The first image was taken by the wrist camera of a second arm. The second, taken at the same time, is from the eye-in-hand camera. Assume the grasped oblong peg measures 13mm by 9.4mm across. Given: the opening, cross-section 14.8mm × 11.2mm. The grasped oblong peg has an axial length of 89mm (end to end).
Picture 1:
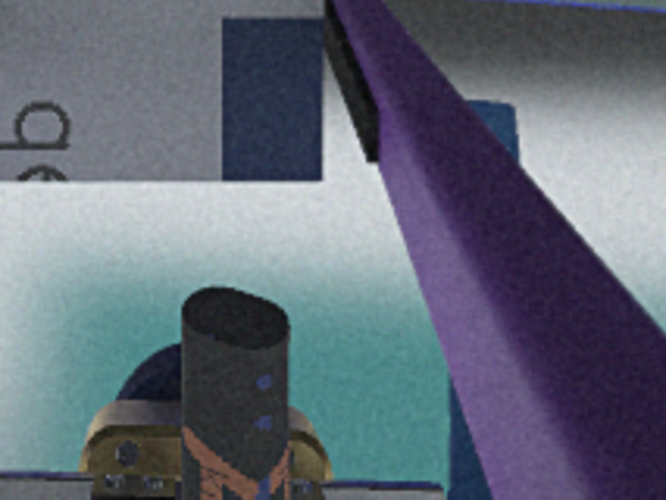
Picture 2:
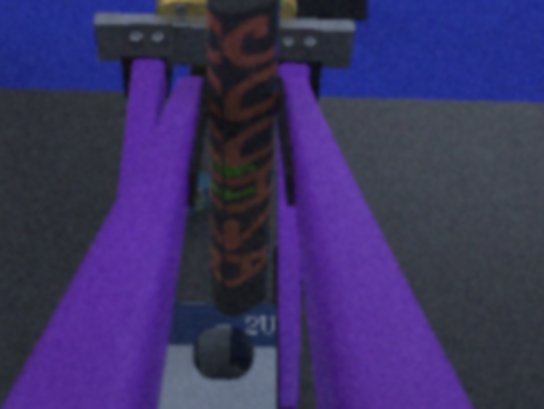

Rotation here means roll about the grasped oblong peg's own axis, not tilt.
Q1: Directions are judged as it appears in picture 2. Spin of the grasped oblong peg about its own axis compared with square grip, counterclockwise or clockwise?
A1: Counterclockwise
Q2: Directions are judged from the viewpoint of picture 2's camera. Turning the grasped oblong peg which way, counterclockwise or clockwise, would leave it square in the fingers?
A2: Clockwise
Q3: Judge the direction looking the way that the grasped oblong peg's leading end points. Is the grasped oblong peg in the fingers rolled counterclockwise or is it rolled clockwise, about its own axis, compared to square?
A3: Counterclockwise
